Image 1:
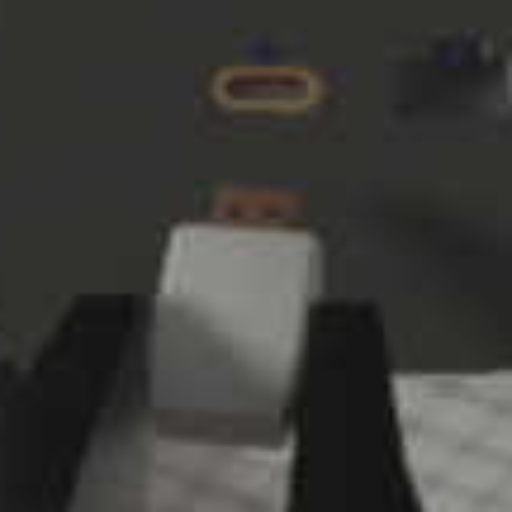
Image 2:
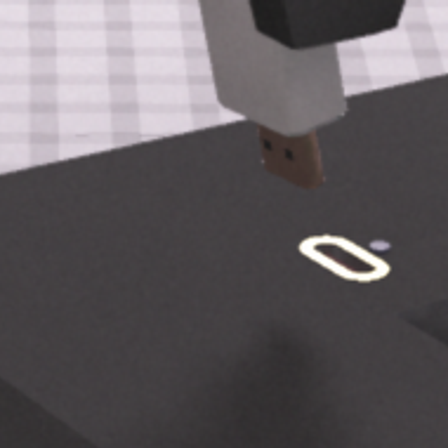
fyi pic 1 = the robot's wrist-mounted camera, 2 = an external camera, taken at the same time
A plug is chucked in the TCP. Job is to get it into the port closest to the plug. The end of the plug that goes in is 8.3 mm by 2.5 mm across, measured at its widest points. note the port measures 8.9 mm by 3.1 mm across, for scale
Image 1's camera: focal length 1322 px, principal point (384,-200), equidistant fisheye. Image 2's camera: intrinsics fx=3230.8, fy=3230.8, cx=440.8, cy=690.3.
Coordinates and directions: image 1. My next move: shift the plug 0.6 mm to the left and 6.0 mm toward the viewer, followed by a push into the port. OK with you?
Not yet. Swing the plug's rear end 2.5° to the right and 10.6° toward the viewer, pivoting on its tip. Then make that move, and guide it straight in.
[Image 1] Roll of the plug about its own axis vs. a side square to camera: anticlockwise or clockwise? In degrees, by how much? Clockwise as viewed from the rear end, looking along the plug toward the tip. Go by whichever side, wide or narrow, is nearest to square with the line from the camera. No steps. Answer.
10.7° anticlockwise
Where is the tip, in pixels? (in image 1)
(259,195)
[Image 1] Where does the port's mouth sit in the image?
(267,89)
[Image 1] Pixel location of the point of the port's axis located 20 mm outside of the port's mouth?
(250,214)
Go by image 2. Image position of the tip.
(294,176)
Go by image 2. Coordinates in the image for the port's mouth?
(344,258)
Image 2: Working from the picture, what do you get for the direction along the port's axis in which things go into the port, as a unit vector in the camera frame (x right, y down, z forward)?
[-0.04, 0.86, 0.52]
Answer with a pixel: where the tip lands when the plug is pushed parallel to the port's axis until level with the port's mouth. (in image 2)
(292,270)
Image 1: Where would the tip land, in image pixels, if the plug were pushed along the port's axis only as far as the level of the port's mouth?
(267,136)
